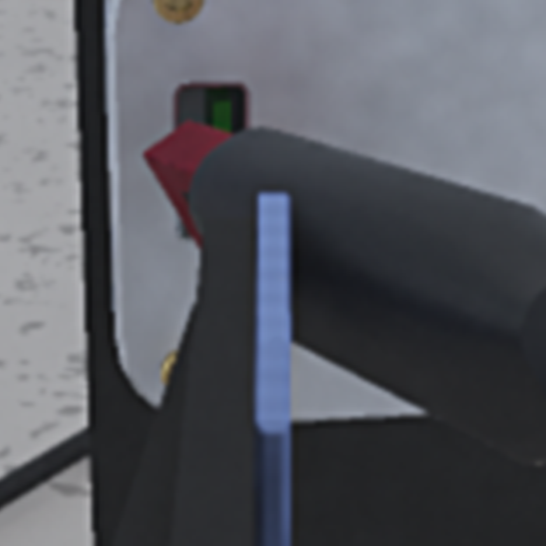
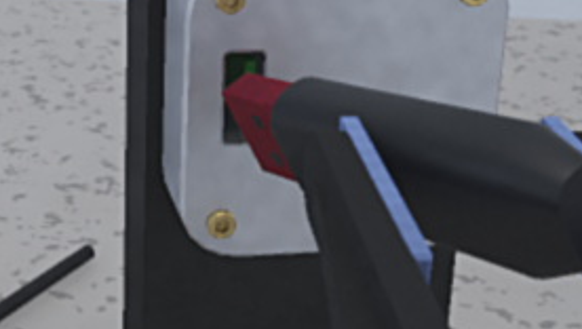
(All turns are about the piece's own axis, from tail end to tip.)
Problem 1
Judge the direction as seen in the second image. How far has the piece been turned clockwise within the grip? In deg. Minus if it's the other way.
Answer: -31

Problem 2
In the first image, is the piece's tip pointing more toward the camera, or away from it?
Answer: away

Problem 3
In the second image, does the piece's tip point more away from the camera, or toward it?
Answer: away
